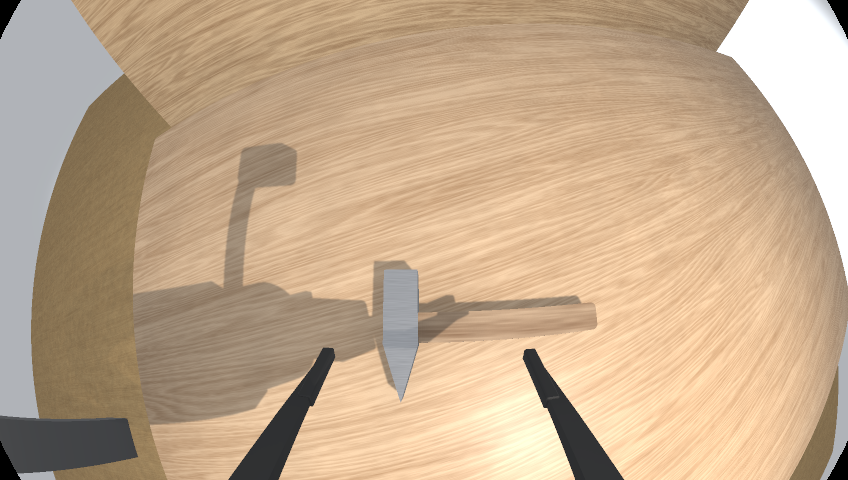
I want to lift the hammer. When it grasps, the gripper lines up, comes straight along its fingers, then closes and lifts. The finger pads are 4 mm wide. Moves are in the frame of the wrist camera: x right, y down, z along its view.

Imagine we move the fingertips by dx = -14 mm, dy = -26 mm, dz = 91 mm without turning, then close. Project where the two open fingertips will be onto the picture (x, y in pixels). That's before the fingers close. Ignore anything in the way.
(348, 283) and (472, 284)

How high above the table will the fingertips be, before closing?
11 mm

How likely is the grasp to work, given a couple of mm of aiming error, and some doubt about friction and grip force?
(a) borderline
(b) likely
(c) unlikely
b
